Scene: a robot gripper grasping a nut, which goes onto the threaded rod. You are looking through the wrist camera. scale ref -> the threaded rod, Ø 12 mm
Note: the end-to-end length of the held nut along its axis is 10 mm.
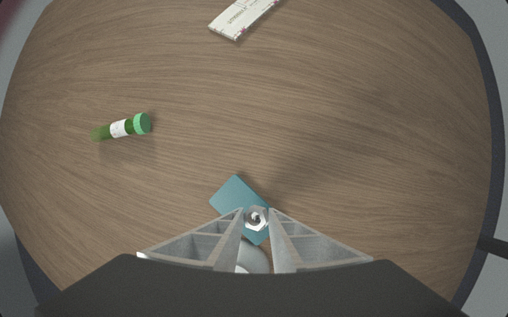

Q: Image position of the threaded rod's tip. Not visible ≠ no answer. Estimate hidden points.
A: (259, 225)
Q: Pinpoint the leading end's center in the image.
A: (258, 216)
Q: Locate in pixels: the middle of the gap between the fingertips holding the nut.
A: (256, 215)
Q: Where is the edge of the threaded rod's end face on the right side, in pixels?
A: (265, 225)
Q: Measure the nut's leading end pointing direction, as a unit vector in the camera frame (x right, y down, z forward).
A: [0.38, 0.04, 0.93]
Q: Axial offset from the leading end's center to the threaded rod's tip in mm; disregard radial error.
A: Hard to tell from this far: roughly 0 to 8 mm. A closer look would help.
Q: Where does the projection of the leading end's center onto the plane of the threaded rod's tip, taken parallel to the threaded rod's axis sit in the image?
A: (258, 214)
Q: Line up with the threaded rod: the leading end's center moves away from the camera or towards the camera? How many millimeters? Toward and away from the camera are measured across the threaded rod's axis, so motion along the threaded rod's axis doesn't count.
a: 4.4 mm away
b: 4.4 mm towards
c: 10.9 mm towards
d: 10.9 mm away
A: d
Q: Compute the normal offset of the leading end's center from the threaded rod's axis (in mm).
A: 10.9 mm
